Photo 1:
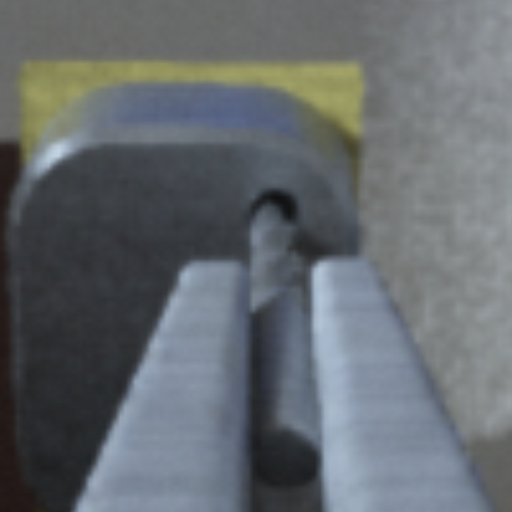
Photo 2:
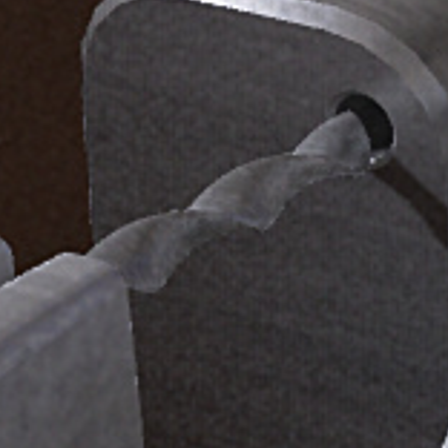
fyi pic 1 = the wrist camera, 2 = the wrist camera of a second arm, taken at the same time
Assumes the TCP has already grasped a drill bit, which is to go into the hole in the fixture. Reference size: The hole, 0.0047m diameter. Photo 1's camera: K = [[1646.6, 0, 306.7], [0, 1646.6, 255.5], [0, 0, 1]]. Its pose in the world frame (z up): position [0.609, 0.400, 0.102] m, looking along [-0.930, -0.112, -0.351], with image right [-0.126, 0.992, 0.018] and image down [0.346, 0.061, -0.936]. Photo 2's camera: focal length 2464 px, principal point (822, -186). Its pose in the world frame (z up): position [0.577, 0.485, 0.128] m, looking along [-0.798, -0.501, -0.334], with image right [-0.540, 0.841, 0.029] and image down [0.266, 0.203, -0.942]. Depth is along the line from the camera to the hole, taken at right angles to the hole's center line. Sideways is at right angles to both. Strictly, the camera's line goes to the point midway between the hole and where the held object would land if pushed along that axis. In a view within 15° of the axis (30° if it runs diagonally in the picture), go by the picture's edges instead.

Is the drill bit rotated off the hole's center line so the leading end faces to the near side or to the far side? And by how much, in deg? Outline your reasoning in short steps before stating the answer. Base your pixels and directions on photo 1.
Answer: If it were straight, the drill bit would be seen about 19° from end-on
It's seen about 13° from end-on
Its rear end leans 19 - 13 = 6° to the near side, so its leading end points to the far side
Answer: Far side, 6 degrees
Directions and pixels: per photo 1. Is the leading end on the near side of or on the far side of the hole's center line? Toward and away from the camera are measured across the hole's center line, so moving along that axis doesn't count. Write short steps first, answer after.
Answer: Photo 1: leading end at (274, 224), hole at (274, 215)
Photo 2: leading end at (357, 141), hole at (359, 130)
Let g be the gap along the axis, d the offset away from photo 1's camera, and s the offset to the right in photo 1
s ≈ 0.0 mm
In photo 1 it looks 0.8 mm out along the axis: 0.33 g + 0.94 d = 0.8
In photo 2 it looks 0.6 mm out along the axis: 0.68 g + 0.47 d - 0.56 s = 0.6
Solving: g = 0.4 mm, d = 0.7 mm
Answer: Far side
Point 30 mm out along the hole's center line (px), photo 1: (275, 347)
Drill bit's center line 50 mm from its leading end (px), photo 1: (284, 407)
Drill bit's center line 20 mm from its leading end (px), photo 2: (167, 244)
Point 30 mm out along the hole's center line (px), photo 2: (56, 344)
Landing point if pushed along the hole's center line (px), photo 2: (360, 139)
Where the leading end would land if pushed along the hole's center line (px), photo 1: (274, 222)
